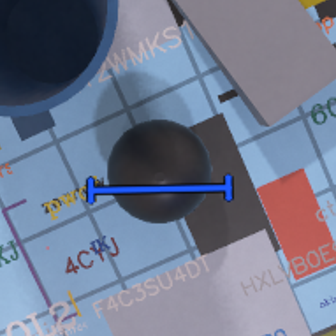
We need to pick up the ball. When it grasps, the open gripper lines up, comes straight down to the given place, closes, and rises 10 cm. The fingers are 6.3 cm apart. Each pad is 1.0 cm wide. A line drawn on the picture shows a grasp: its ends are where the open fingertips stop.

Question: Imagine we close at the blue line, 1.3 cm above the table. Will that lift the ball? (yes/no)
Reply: yes
